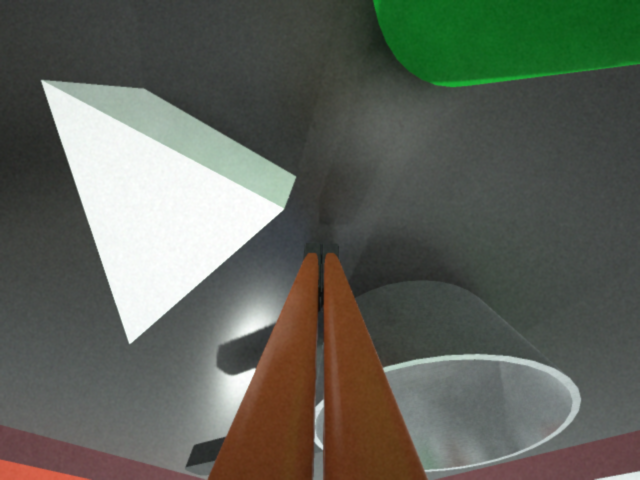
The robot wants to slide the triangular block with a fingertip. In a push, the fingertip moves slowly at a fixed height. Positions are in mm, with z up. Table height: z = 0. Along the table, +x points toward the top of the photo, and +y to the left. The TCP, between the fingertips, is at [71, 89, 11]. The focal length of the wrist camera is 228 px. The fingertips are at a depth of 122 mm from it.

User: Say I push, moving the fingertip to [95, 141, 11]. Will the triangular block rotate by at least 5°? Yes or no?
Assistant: Yes

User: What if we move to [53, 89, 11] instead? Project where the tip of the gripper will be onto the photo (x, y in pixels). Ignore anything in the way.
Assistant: [321, 280]

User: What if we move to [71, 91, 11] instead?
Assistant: [316, 255]

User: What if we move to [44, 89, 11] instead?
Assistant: [321, 292]

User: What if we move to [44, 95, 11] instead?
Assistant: [310, 292]
